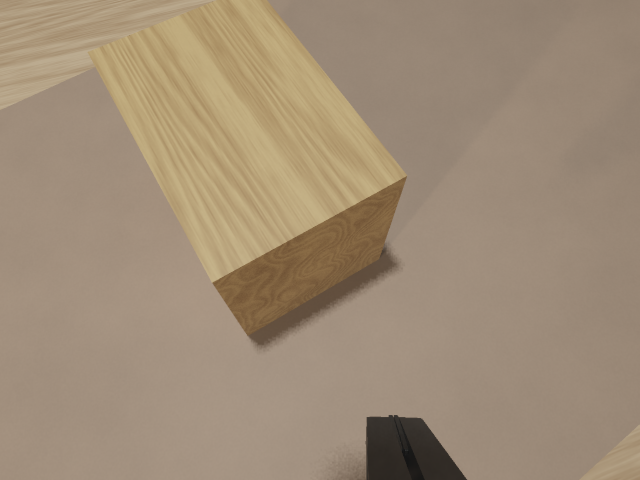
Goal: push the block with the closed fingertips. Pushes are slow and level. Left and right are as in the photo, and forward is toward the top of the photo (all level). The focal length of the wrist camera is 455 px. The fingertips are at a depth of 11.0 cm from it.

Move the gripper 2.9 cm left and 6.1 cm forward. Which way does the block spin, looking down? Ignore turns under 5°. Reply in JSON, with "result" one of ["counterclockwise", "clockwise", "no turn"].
{"result": "no turn"}

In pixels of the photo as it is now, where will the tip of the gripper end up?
[282, 203]

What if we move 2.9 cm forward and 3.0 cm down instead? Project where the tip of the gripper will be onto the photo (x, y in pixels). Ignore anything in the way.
[373, 333]

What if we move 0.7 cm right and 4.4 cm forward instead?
[407, 256]

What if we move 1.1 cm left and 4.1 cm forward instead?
[342, 267]

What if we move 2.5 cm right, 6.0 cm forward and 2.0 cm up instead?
[486, 168]
